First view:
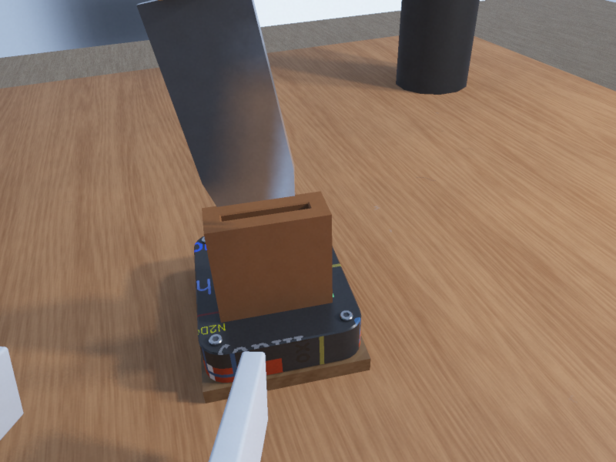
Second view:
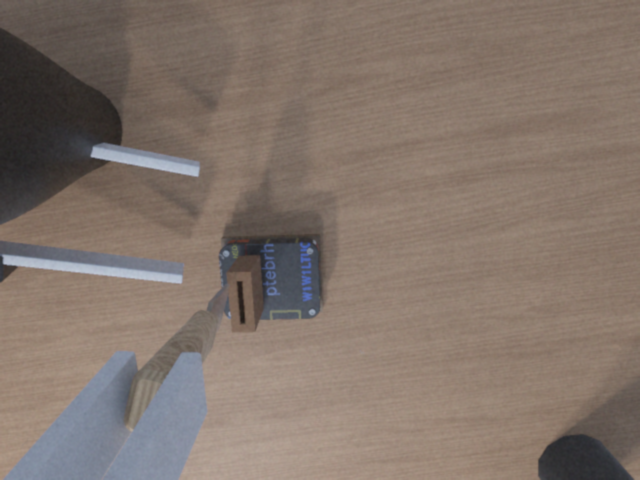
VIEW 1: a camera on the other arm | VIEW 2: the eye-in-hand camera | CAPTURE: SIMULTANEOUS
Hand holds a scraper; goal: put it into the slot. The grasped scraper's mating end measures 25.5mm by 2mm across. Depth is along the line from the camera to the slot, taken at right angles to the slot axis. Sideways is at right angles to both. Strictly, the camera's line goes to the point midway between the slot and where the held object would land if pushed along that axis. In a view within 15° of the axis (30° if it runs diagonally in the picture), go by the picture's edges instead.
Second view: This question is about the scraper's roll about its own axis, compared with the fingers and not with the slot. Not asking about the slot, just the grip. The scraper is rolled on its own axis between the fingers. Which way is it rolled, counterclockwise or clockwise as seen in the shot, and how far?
Clockwise, 14°
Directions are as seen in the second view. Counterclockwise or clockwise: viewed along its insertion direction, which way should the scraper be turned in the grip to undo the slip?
It should be turned counterclockwise in the grip.
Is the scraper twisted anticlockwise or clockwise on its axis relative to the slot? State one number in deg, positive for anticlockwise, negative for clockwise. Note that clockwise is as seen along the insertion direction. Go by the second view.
-16
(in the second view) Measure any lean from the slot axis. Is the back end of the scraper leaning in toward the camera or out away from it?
toward
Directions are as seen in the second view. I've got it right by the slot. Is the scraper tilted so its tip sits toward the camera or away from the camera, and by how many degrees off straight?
Tip away from the camera, 10°
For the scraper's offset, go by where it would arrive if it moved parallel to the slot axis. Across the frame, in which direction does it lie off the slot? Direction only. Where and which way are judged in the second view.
left
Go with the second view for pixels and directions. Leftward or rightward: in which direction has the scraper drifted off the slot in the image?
Leftward
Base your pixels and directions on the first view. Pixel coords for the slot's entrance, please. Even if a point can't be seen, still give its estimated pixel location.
(265, 211)
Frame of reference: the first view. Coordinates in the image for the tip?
(255, 200)
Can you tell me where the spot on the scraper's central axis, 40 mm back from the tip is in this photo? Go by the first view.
(210, 53)
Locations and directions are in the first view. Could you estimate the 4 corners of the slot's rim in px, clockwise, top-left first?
(220, 215), (307, 202), (310, 207), (221, 220)
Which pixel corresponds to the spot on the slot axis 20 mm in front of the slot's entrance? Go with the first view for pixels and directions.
(259, 150)
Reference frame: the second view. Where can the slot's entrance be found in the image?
(241, 302)
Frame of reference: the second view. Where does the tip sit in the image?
(224, 303)
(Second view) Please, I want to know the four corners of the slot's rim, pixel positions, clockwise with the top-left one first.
(236, 281), (242, 281), (245, 323), (240, 324)
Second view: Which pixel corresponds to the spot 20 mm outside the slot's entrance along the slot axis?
(234, 316)
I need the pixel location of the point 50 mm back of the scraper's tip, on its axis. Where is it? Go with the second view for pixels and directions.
(205, 328)
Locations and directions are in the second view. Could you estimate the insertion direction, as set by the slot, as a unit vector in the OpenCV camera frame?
[0.01, -0.25, 0.97]
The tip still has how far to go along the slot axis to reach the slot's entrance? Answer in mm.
8.8 mm
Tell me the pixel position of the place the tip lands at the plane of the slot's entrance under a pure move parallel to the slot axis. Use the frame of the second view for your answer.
(228, 298)
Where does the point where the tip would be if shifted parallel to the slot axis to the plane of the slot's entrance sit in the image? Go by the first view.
(258, 226)
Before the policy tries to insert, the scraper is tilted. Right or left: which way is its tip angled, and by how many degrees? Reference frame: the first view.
Right, 9 degrees
